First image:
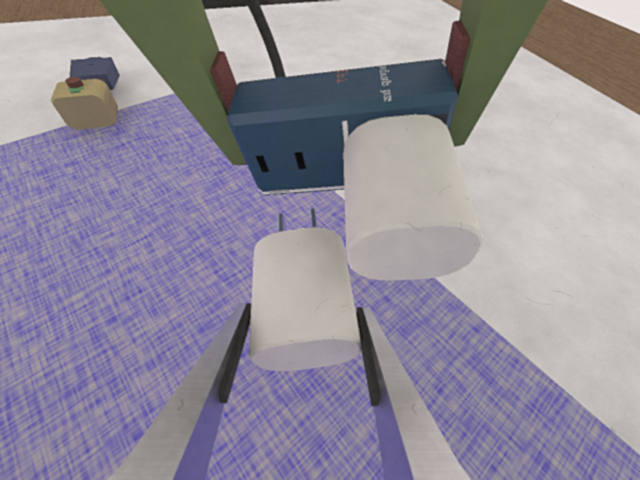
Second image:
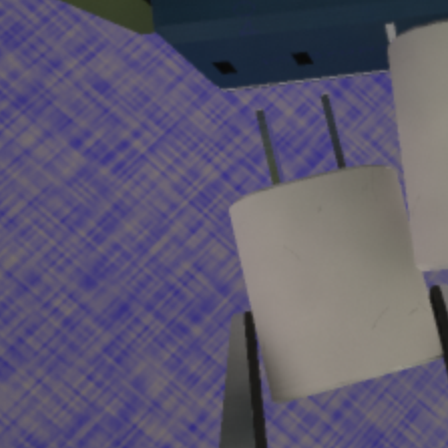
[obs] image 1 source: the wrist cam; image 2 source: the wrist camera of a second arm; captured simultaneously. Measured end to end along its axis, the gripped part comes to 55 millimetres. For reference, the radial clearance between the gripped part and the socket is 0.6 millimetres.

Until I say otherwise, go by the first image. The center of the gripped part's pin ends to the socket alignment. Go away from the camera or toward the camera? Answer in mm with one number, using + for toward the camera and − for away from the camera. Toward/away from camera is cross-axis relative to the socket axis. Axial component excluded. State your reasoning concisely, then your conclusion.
The first image: tip at [298, 215], socket at [281, 162]
The second image: tip at [294, 105], socket at [264, 63]
Let g be the gap along the axis, d the offset away from the first image's camera, and s the offset to the right in the first image
s ≈ 7.8 mm
In the first image it looks 19.3 mm out along the axis: 0.69 g + 0.72 d - 0.04 s = 19.3
In the second image it looks 8.5 mm out along the axis: 0.96 g + 0.28 d + 0.03 s = 8.5
Solving: g = 0.9 mm, d = 26.4 mm
=> 26.4
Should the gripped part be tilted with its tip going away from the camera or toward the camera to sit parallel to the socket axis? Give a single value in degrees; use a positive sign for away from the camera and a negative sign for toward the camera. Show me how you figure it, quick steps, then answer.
If it were straight, the gripped part would be seen about 53° from end-on
It's seen about 48° from end-on
Its rear end leans 53 - 48 = 5° toward the camera, so its tip points away from the camera
=> -5
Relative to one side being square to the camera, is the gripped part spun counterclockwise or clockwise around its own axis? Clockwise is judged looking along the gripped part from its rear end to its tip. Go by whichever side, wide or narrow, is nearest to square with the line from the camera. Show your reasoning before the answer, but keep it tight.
Across its tip, its midline runs from [280, 218] to [315, 212]
Square to the camera, that would run from [280, 216] to [315, 214]
So it's rolled about 9° counterclockwise
=> counterclockwise
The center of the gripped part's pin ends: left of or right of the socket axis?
right
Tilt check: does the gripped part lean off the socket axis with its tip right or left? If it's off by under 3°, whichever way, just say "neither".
left
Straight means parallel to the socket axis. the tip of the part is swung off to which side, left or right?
left
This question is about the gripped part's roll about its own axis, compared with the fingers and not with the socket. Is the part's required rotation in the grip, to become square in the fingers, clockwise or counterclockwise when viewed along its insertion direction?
Clockwise
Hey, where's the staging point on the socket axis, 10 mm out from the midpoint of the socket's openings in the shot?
[278, 185]
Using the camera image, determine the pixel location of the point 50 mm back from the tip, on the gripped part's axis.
[305, 338]
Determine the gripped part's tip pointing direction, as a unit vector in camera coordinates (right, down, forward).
[-0.10, -0.79, 0.60]
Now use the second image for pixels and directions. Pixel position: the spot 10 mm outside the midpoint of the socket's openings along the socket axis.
[270, 121]
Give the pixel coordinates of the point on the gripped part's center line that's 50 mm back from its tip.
[354, 353]
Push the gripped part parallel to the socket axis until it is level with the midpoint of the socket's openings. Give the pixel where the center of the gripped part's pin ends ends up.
[293, 99]
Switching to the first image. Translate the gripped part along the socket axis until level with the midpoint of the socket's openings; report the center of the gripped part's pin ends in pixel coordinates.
[298, 213]
